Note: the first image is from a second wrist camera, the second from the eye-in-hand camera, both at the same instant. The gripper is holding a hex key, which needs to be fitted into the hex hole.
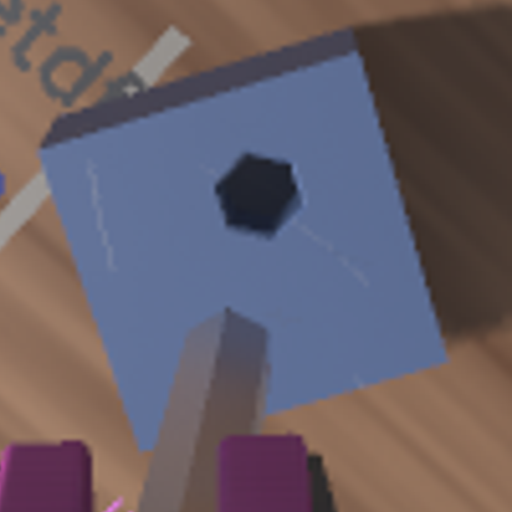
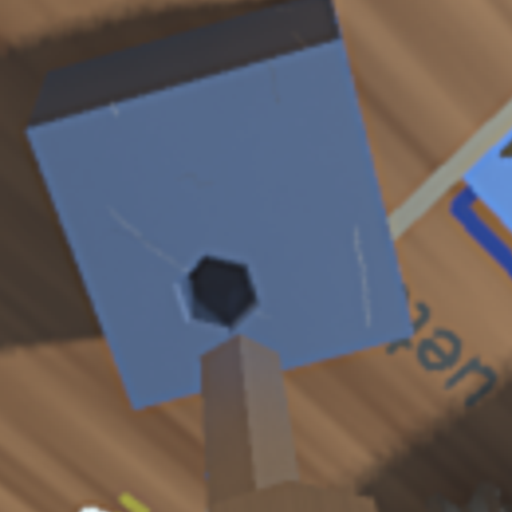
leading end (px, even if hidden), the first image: (229, 351)
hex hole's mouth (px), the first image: (260, 195)
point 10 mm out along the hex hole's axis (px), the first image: (260, 214)
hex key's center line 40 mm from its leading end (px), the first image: (197, 500)
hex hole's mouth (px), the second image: (216, 294)
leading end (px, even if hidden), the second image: (240, 373)
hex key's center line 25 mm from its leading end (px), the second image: (253, 501)
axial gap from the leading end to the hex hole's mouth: 36.8 mm
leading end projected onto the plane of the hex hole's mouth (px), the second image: (240, 232)
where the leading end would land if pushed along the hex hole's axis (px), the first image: (235, 263)
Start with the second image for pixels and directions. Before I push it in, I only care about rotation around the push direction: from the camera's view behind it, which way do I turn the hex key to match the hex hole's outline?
Counterclockwise
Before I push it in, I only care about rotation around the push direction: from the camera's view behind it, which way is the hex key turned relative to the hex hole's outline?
Clockwise
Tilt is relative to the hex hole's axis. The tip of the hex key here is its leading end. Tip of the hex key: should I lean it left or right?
Right.
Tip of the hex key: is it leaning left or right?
Left.
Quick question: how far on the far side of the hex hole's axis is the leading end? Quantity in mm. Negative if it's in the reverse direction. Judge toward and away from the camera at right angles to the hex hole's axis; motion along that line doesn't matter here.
-7.5
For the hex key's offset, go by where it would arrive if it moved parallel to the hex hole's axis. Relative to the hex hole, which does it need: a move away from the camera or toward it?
away
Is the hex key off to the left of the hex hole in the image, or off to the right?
It's off to the right.
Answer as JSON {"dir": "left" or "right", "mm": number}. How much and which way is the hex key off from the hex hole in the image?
{"dir": "right", "mm": 2.6}
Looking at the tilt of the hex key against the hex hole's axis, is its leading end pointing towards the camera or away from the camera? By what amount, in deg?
away, 1°
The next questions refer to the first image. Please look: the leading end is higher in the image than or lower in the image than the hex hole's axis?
lower
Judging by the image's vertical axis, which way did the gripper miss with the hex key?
Down
